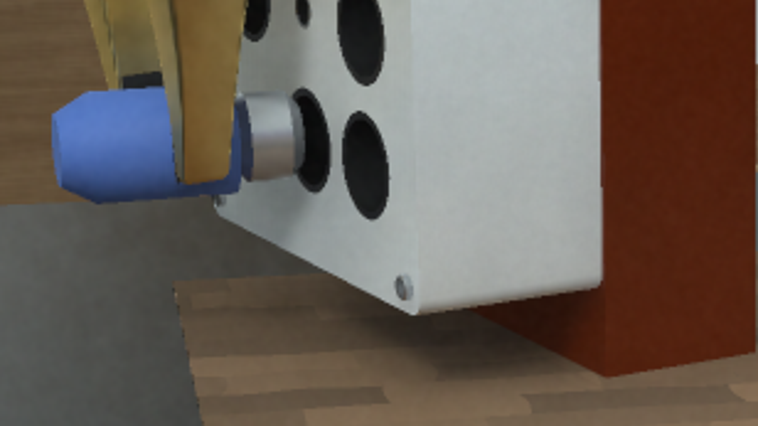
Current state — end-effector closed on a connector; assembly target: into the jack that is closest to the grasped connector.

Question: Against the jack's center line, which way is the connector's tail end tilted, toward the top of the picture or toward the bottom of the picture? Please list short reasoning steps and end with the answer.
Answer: Tip at [298, 133]
30 mm back along its center line: [153, 143]
If it were straight, that would be at [162, 149]
The difference has a component of 6.8 px toward the top of the picture
At about 4.94 px/mm, that's 6.8 / 4.94 = 1.4 mm
Its tail end leans asin(1.4 / 30) = 3° that way, so its tip points toward the bottom of the picture
So: up
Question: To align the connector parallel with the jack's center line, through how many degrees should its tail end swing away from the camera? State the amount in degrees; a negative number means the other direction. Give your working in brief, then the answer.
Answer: If it were straight, the connector would be seen about 67° from end-on
It's seen about 79° from end-on
Its tail end leans 79 - 67 = 12° further from the camera, so its tip points nearer to the camera
So: -12
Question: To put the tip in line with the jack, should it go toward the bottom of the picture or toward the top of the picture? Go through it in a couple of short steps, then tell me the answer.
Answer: Tip at [298, 133], jack at [308, 140]
Gap along the axis ≈ 3.2 mm
Pushed straight in, it lands at [312, 132]
Its miss has a component of 7.9 px toward the top of the picture
Scale that way ≈ 4.82 px/mm
Offset = 7.9 / 4.82 = 1.6 mm
So: down
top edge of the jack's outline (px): [302, 95]
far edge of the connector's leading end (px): [292, 134]
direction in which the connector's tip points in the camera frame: [0.94, -0.11, 0.33]
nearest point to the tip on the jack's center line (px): [294, 142]
